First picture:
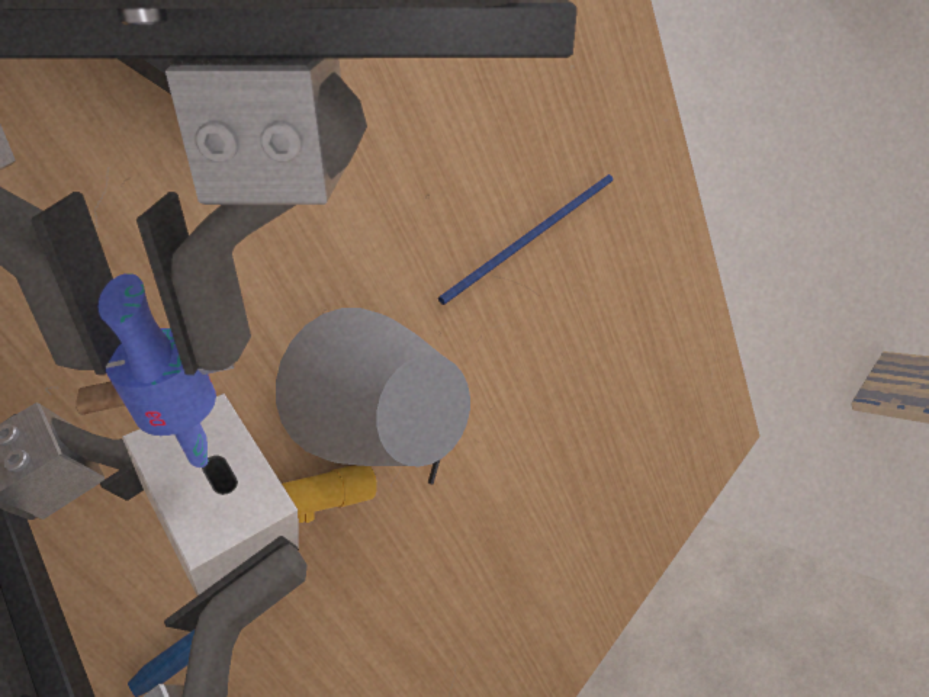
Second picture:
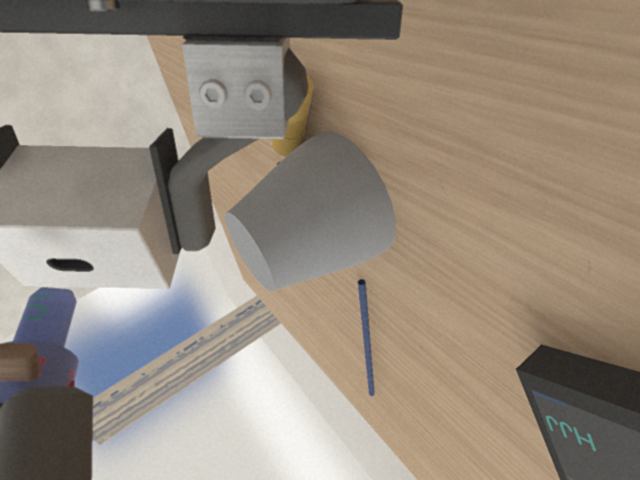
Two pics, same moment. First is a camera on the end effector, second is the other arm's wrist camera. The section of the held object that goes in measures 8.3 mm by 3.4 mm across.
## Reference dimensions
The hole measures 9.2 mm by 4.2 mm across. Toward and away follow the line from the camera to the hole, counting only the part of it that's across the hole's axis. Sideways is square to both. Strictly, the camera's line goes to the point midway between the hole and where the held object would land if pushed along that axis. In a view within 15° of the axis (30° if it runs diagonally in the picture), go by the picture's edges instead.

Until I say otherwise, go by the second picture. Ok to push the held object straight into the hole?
Not yet. Swing the held object's tail end 6° to the left and 11° away from the viewer, pivoting on its tip. Roll it 21° anticlockwise, as seen from its tail end. Shift the held object 3 mm away from the viewer. Then guide it straight in.

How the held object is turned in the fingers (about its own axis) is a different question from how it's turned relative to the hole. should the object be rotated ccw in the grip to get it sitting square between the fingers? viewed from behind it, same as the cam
no
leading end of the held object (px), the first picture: (201, 455)
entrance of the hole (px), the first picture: (219, 474)
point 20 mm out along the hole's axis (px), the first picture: (208, 422)
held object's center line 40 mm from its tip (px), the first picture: (124, 302)
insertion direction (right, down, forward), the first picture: [-0.19, 0.65, 0.74]
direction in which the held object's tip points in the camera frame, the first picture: [0.00, 0.72, 0.69]
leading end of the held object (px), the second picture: (56, 291)
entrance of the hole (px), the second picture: (70, 265)
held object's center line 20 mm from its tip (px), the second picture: (25, 385)
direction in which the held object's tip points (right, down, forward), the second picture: [-0.17, -0.71, 0.68]
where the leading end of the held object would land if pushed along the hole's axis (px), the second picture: (71, 259)
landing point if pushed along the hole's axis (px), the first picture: (206, 474)
